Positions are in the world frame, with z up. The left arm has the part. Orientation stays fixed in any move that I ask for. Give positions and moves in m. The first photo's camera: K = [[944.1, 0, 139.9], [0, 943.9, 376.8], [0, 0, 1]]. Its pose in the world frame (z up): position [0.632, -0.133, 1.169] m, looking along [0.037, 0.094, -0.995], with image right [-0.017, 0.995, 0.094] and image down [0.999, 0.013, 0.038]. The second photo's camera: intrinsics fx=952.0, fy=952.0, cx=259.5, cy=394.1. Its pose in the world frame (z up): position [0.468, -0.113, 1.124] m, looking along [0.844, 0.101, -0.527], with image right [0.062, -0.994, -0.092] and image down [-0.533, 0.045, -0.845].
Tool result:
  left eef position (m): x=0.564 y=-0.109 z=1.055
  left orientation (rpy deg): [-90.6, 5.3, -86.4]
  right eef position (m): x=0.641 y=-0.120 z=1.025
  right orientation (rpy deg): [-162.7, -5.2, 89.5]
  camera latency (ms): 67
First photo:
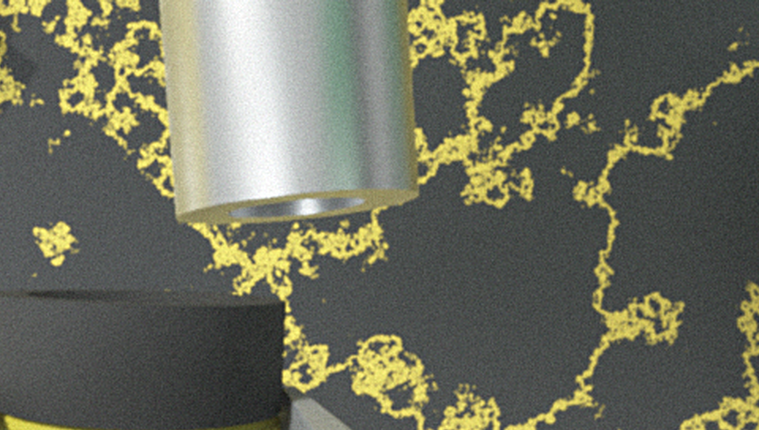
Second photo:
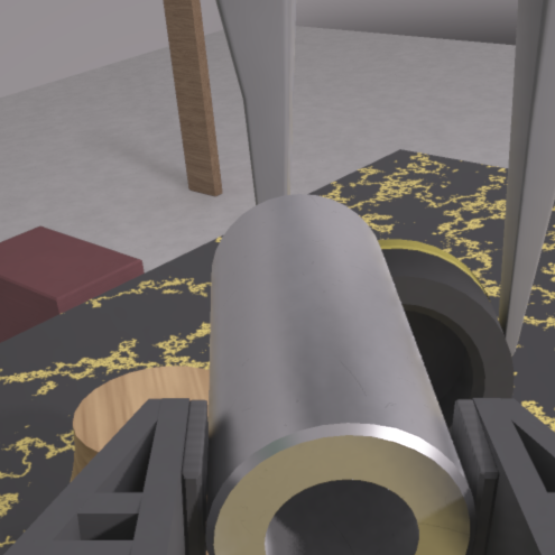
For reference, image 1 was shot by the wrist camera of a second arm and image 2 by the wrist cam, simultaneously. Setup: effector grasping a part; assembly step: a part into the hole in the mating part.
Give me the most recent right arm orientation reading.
[-162.7, -5.2, 89.5]
